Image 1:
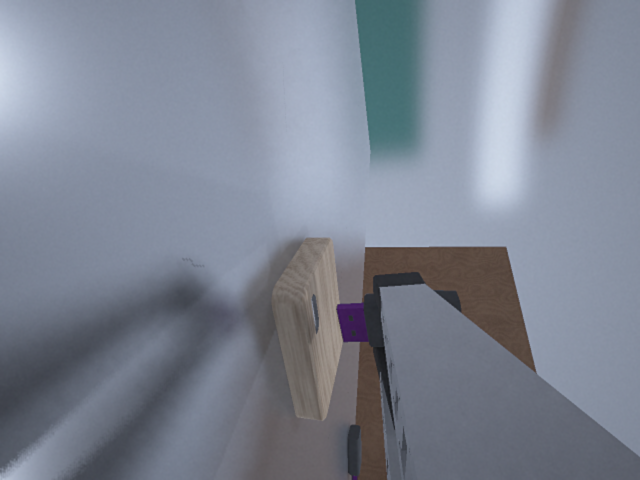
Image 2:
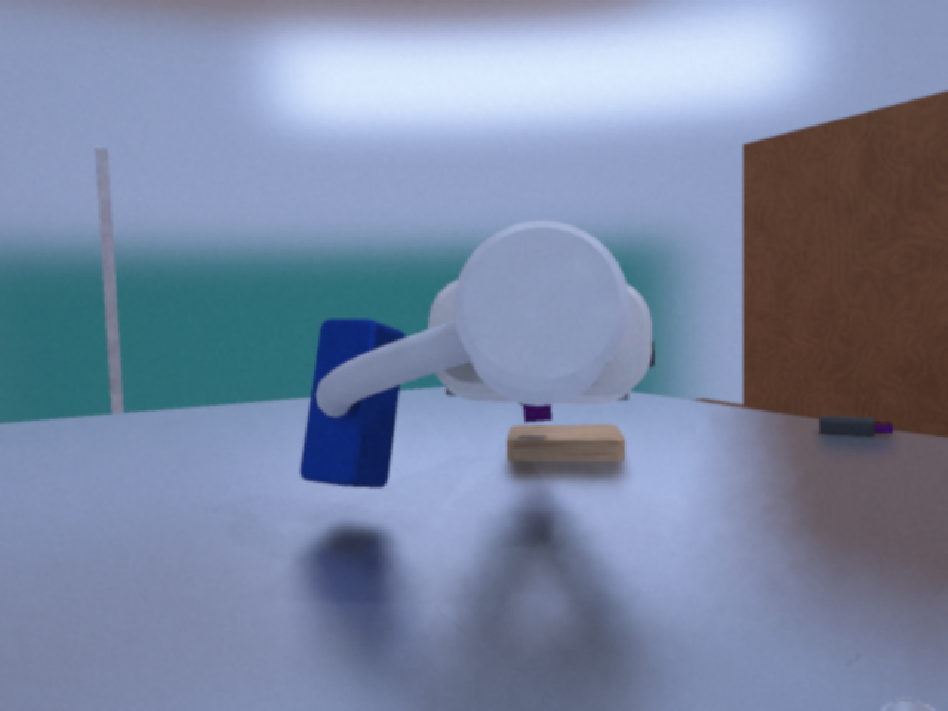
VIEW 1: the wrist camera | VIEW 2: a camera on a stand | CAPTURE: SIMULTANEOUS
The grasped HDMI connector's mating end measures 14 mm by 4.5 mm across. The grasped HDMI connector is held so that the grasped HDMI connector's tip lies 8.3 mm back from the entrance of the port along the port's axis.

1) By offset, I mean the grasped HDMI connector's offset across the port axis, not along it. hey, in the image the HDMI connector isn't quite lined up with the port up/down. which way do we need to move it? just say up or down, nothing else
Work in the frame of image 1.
up

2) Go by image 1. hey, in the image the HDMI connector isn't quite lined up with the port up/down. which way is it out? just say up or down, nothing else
down

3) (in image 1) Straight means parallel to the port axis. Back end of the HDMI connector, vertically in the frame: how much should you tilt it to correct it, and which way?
5°, down

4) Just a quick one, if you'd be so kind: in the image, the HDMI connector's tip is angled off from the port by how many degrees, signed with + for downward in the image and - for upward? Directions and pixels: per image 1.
+5°
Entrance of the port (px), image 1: (315, 312)
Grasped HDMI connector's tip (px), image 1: (340, 321)
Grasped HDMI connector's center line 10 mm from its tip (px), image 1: (370, 320)
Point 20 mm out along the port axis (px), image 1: (375, 316)
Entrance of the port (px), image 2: (533, 437)
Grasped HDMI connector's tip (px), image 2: (538, 421)
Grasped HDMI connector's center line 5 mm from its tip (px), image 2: (537, 411)
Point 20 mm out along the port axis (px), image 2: (532, 398)
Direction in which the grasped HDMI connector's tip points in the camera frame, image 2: [0.10, 1.00, 0.02]
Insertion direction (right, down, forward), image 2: [0.03, 1.00, 0.07]
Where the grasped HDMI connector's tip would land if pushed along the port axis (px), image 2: (538, 437)
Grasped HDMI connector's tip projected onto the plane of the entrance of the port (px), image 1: (316, 320)
